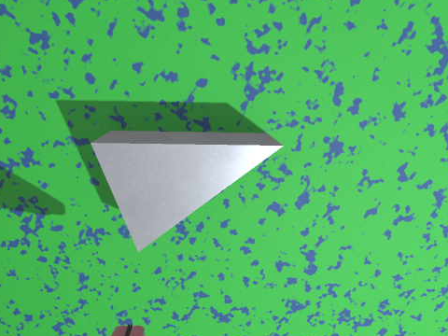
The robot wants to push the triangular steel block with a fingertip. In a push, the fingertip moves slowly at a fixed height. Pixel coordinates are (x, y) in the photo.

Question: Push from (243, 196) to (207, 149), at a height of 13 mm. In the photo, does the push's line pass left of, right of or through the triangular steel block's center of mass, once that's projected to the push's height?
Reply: Right of it

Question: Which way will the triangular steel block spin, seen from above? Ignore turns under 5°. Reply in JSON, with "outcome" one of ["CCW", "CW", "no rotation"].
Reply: {"outcome": "CCW"}
